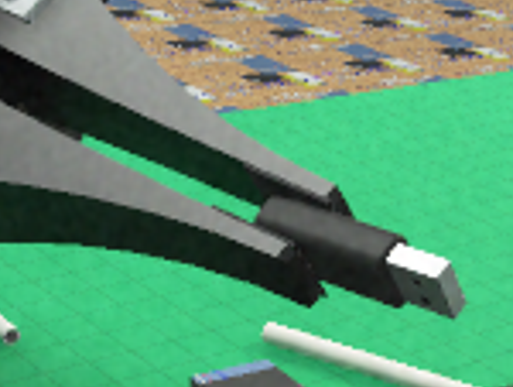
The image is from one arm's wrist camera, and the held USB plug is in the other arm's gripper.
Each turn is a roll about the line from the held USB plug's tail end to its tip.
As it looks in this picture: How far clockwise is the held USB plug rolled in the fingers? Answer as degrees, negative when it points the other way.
3

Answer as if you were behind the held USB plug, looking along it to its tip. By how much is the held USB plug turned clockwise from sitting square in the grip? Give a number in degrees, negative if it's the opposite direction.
-3
